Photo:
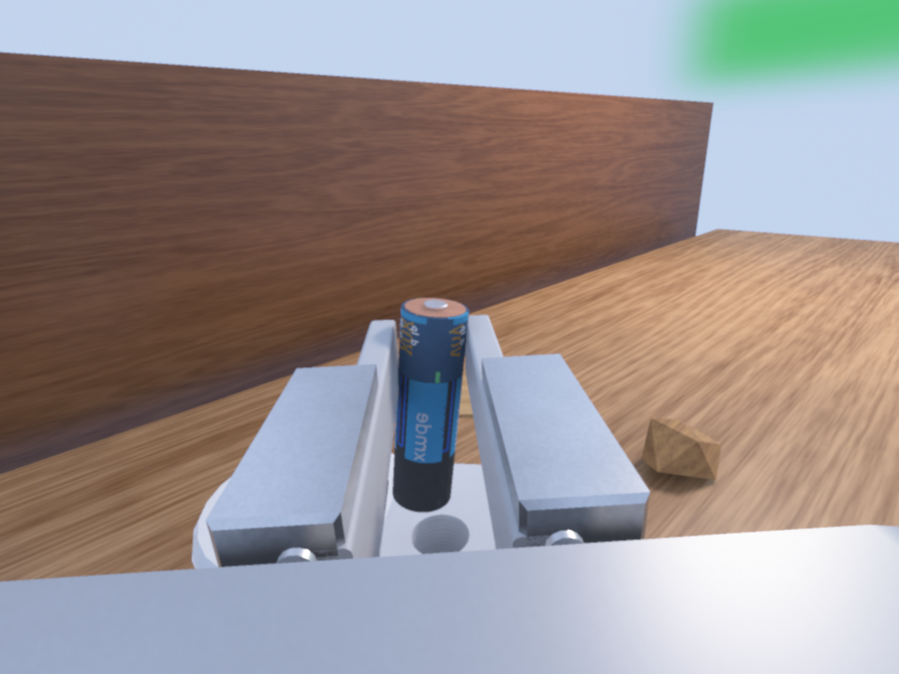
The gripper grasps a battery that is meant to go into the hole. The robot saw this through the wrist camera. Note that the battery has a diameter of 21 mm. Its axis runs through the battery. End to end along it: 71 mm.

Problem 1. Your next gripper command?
Swing the battery's upper end 7 deg to the left, pivoting on its lower end. Move the battery 5.8 mm to the right and 4.3 mm further from the camera. Then slide it straight in.
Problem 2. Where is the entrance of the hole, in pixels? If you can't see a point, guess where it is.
(440, 534)
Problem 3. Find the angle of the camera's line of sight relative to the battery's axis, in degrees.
51 deg
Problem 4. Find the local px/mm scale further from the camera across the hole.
1.9
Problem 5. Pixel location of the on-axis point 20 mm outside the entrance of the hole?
(437, 492)
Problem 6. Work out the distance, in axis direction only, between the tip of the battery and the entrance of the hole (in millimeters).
23.4 mm
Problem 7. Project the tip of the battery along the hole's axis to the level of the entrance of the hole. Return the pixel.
(425, 544)
